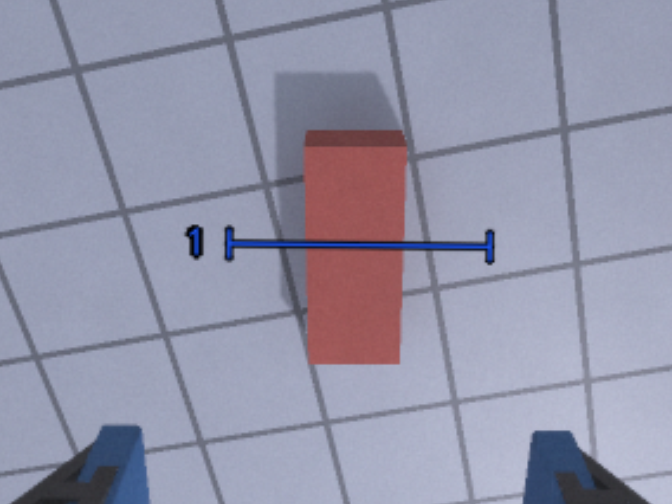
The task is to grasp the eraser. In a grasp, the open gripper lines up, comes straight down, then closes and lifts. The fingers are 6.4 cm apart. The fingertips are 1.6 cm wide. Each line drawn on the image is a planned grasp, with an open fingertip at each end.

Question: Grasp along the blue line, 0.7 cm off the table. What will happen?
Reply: It's held firmly, and lifts cleanly.
